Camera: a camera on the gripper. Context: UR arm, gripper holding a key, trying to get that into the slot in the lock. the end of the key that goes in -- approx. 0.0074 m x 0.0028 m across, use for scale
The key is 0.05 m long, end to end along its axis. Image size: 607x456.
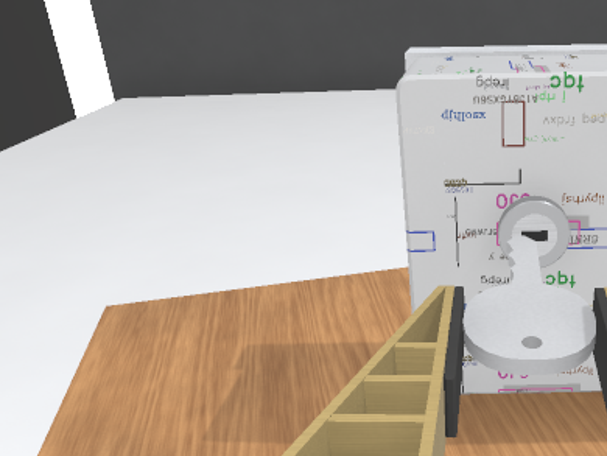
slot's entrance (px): (534, 235)
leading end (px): (520, 240)
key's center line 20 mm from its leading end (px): (524, 283)
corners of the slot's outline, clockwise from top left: (521, 231), (548, 230), (547, 240), (521, 241)
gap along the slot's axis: 28.1 mm
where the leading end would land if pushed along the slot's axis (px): (515, 205)
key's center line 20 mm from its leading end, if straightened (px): (524, 272)

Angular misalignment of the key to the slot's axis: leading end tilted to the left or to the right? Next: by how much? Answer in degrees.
1° right

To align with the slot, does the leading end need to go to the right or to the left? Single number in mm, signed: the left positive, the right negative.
-4.0

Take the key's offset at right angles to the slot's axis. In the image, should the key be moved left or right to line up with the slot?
Right

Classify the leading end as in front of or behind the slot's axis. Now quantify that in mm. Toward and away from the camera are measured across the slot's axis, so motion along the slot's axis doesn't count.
10.0 mm in front

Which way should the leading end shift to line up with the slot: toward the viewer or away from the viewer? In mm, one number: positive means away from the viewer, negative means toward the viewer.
10.0

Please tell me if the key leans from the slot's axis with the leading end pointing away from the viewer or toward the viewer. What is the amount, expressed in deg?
8° toward

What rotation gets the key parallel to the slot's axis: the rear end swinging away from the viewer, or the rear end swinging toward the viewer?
toward
